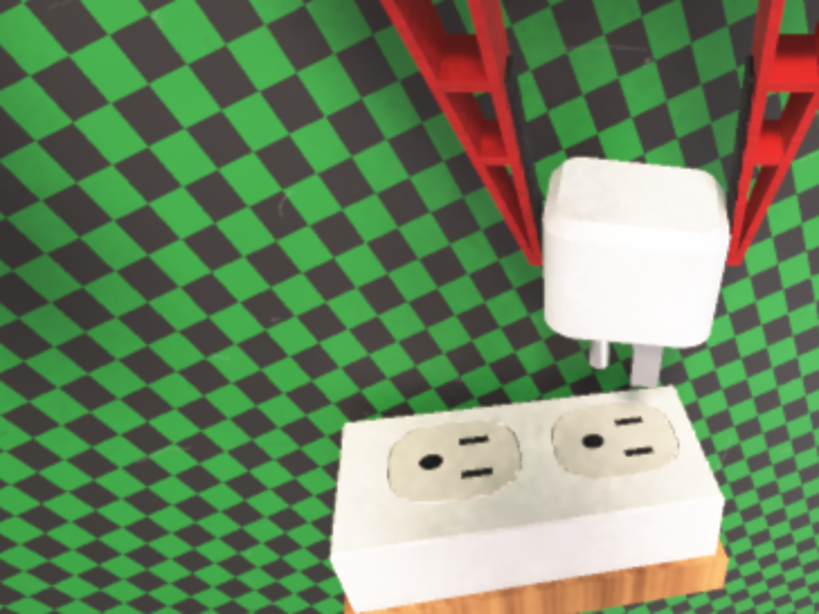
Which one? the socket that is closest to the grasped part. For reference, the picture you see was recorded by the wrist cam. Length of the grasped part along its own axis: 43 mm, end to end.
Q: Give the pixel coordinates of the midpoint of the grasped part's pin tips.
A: (623, 365)
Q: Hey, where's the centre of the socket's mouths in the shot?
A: (614, 438)
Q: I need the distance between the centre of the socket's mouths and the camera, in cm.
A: 18.3 cm
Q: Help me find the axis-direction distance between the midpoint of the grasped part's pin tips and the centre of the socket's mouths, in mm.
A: 22.6
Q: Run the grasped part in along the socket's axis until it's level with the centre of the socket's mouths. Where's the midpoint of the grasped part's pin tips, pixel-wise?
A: (622, 437)
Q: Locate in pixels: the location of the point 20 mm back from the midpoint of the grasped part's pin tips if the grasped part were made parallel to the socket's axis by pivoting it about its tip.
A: (623, 289)
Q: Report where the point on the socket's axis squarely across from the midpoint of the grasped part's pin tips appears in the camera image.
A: (614, 366)
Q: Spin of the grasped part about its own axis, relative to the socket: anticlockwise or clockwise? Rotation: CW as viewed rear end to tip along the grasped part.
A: clockwise
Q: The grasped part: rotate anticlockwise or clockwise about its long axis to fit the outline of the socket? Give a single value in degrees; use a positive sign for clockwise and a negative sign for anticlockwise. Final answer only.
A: -14
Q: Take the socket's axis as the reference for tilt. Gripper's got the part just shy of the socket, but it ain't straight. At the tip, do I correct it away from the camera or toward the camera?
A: Toward
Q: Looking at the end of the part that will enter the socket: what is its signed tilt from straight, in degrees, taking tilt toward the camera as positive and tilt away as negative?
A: -7°
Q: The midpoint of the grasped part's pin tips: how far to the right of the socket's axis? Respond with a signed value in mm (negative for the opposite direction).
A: 2.0
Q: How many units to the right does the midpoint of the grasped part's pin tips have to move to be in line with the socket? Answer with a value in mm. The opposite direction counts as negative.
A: -2.0
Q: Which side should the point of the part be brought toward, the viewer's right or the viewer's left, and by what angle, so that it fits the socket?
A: The viewer's right, 4°
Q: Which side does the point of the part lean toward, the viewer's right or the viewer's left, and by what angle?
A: The viewer's left, 4°
